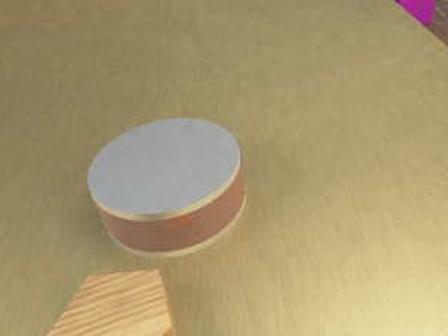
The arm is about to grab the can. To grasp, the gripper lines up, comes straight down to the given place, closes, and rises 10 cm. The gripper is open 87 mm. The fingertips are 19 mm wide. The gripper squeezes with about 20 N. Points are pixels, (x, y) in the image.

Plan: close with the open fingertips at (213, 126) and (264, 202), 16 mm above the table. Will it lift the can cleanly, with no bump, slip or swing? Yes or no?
No
